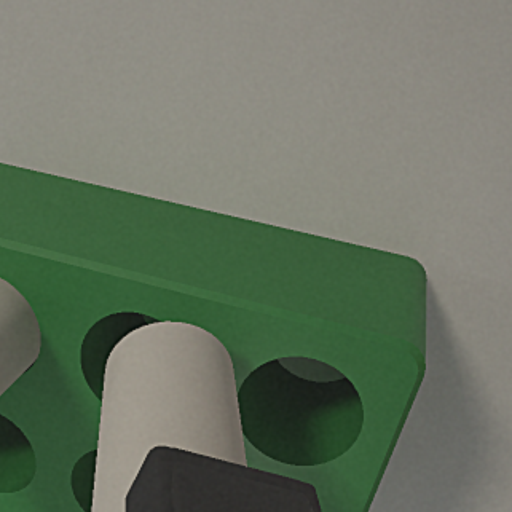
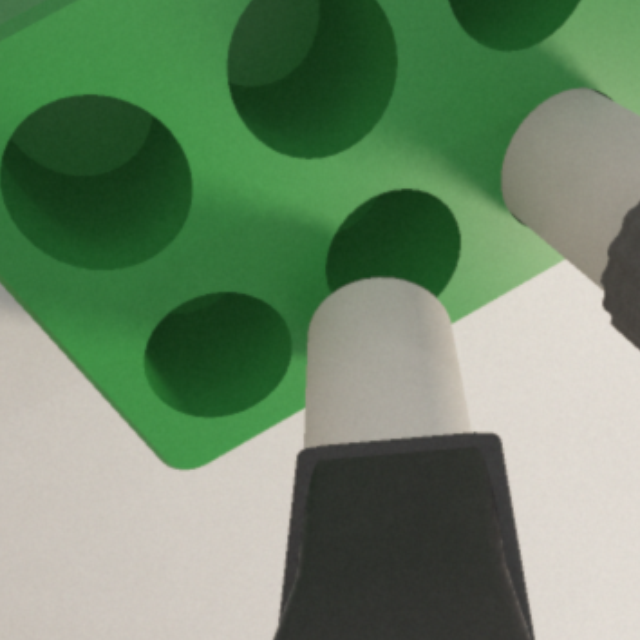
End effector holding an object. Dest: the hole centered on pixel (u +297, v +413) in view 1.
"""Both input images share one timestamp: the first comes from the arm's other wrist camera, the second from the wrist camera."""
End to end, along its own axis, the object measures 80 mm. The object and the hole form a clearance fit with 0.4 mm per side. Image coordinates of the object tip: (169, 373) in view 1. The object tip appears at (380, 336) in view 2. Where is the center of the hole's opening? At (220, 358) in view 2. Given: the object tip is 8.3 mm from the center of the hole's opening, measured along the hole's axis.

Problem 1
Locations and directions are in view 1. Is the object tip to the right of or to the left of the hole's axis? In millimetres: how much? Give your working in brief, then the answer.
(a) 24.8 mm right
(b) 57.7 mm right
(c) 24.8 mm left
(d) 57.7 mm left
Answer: Leading end at (169, 373), hole at (297, 413)
Gap along the axis ≈ 8.3 mm
Pushed straight in, it lands at (181, 354)
Its miss has a component of 130.3 px to the left
Scale that way ≈ 5.26 px/mm
Offset = 130.3 / 5.26 = 24.8 mm
=> c

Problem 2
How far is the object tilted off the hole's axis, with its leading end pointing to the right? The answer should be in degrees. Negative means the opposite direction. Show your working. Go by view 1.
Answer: Leading end at (169, 373)
20 mm back along its center line: (170, 446)
If it were straight, that would be at (132, 431)
The difference has a component of 40.2 px to the right
At about 6.21 px/mm, that's 40.2 / 6.21 = 6.5 mm
Its rear end leans asin(6.5 / 20) = 19° that way, so its leading end points to the left
=> -19

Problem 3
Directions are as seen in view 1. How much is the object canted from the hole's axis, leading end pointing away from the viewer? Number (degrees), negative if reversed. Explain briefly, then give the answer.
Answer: If it were straight, the object would be seen about 33° from end-on
It's seen about 35° from end-on
Its rear end leans 35 - 33 = 2° away from the viewer, so its leading end points toward the viewer
=> -2
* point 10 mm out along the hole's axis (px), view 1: (289, 441)
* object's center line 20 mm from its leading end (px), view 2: (386, 419)
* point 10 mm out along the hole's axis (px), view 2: (235, 393)
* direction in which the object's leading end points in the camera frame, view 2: [-0.07, -0.67, 0.74]
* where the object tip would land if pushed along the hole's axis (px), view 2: (362, 311)
